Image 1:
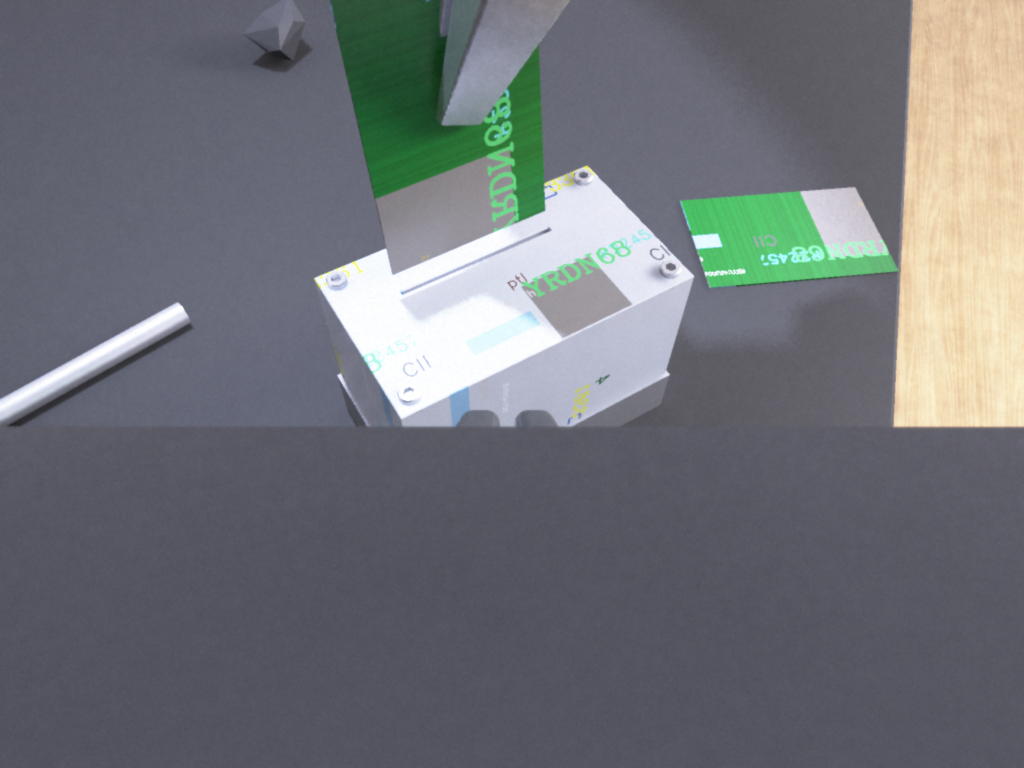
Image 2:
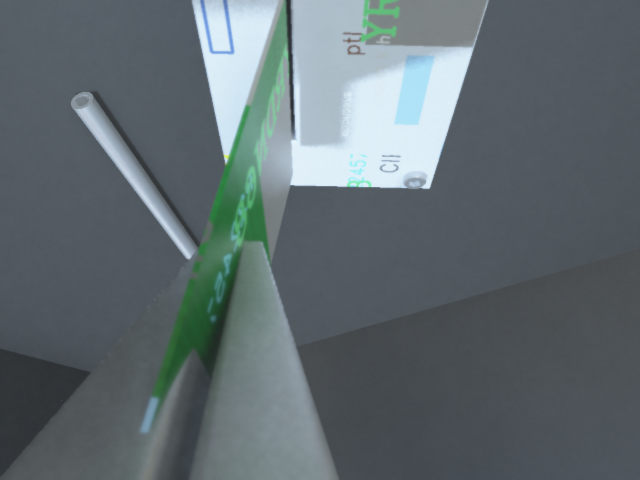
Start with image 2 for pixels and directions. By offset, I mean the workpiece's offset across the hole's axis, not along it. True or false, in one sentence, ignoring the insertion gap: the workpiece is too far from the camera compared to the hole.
True, it is too far from the camera.
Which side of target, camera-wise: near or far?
Far.
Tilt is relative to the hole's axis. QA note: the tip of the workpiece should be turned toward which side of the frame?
Left
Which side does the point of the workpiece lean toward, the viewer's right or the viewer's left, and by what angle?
The viewer's right, 9°
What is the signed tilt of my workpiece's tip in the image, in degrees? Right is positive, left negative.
9°
